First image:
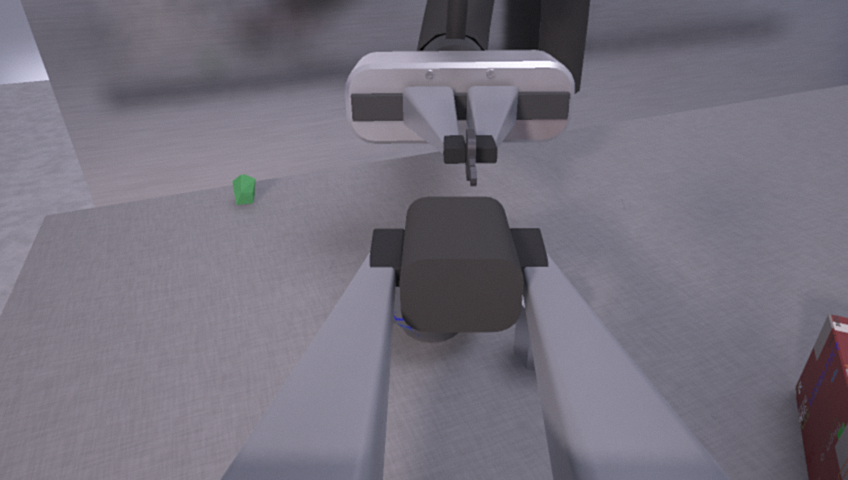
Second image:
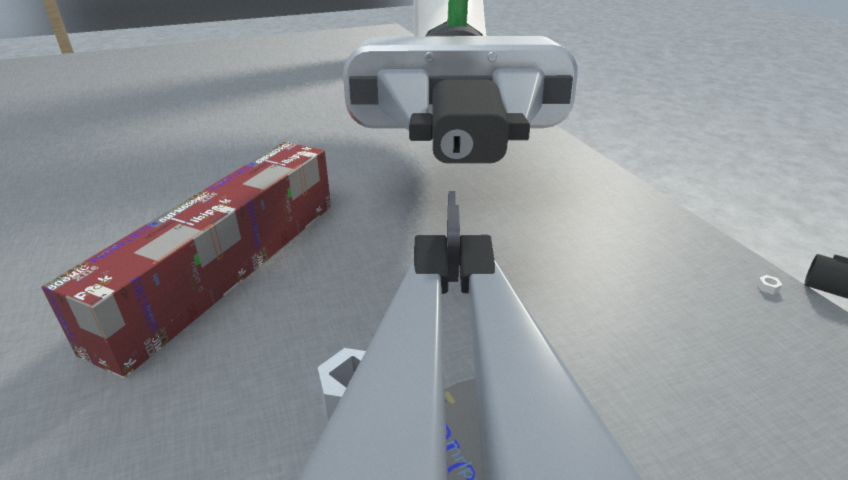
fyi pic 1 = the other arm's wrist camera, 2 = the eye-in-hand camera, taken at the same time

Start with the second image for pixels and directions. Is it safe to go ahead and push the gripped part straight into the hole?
Not yet. Move the gripped part 3.1 mm right and 1.7 mm to the far side. Then guide it straight in.
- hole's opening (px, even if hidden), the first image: x=472, y=233
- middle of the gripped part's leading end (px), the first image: x=474, y=180
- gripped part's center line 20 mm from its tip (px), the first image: x=471, y=162
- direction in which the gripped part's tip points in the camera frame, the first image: [-0.03, 0.48, -0.88]
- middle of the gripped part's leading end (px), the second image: x=451, y=194
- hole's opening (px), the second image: x=456, y=144
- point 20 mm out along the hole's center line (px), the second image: x=458, y=168
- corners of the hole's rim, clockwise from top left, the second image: x=453, y=135, x=460, y=135, x=460, y=152, x=453, y=152
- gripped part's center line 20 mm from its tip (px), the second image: x=452, y=227
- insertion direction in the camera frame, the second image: [0.01, -0.60, 0.80]
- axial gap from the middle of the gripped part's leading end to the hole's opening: 40.3 mm
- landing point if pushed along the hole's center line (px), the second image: x=448, y=141
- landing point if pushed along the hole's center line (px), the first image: x=482, y=229
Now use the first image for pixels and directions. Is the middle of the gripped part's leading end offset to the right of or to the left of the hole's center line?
right
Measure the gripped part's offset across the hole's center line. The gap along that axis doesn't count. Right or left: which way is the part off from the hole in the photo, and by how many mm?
Right, 3.4 mm
